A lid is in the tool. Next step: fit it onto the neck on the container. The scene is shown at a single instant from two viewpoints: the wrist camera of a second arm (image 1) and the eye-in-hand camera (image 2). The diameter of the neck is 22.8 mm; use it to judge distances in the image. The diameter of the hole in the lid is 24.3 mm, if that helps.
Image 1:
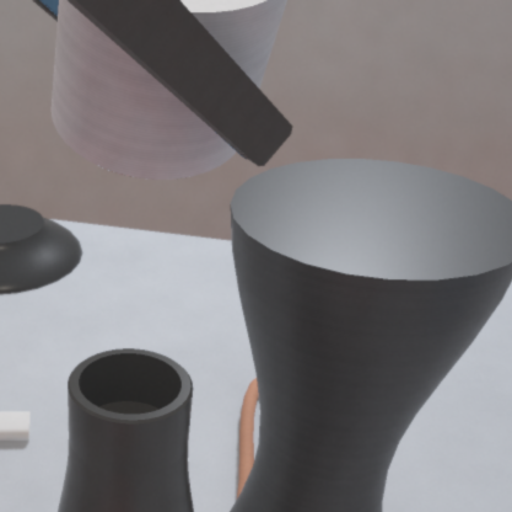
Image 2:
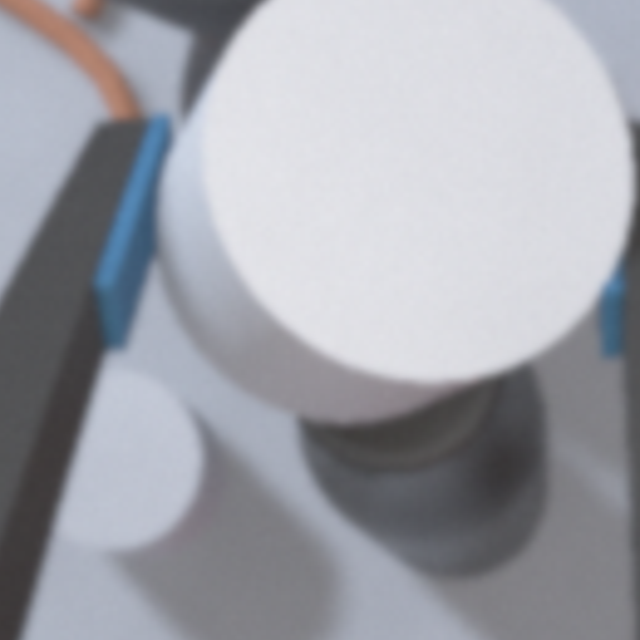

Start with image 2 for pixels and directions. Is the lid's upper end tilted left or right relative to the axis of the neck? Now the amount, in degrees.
Right, 19°
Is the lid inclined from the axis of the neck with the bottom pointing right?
No
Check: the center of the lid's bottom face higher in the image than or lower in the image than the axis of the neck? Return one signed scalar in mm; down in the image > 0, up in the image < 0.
-1.6
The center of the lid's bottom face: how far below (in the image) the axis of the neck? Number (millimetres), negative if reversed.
-1.6
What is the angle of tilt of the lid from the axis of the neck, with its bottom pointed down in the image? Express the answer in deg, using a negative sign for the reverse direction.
-1
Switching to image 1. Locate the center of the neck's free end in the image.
(129, 382)
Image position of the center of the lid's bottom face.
(147, 115)
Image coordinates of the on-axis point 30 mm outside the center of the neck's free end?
(134, 231)
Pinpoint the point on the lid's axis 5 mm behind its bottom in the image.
(153, 86)
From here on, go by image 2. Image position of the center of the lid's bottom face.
(339, 236)
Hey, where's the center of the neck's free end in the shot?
(391, 361)
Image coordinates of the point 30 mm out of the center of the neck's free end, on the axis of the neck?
(362, 303)
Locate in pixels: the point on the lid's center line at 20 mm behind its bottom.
(406, 175)
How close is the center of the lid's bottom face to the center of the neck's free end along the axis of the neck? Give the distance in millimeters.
48.5 mm
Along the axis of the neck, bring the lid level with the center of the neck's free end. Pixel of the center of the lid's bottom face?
(391, 346)
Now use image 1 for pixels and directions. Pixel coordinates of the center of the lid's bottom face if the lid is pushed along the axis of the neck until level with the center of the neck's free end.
(137, 380)
